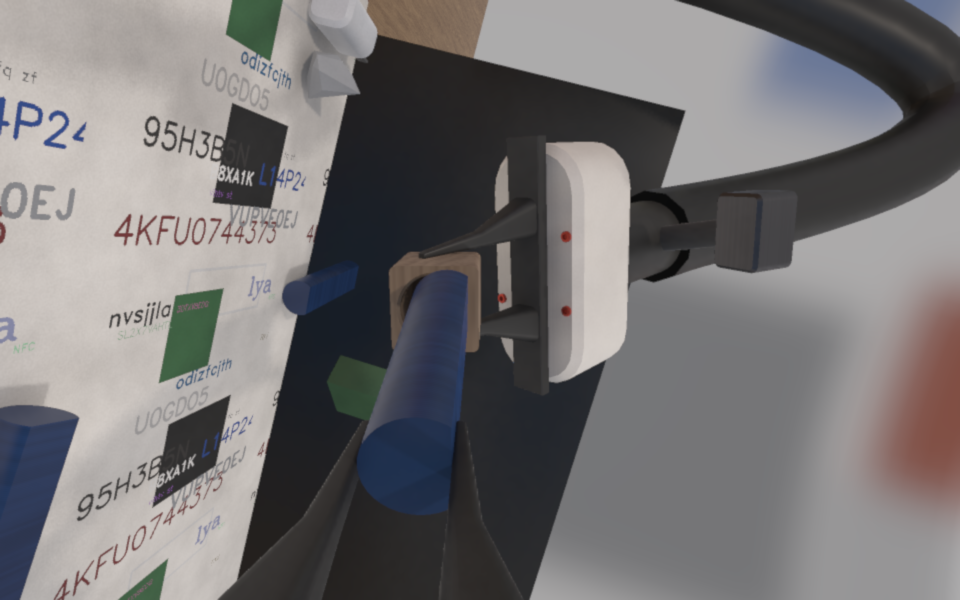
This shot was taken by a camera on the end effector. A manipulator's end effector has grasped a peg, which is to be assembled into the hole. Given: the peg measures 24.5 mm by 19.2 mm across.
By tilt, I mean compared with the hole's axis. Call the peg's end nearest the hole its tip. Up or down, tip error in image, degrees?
Up 10°
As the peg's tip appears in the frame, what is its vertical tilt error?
Tip tilted up
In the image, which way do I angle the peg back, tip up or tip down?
Tip down
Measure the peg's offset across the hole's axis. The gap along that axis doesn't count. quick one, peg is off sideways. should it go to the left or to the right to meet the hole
to the left
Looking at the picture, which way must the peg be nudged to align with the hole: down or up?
Down
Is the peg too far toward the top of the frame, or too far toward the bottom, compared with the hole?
Too far toward the top
